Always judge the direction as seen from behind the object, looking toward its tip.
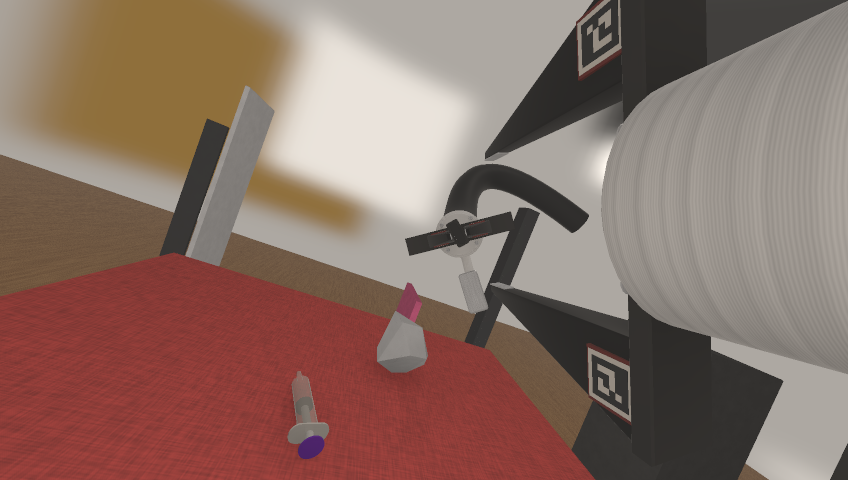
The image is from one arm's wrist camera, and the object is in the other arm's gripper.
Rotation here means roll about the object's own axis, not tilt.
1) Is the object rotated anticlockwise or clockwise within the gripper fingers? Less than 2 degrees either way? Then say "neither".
clockwise
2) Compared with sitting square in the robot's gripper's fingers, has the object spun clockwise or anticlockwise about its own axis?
clockwise
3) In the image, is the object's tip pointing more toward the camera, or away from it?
toward
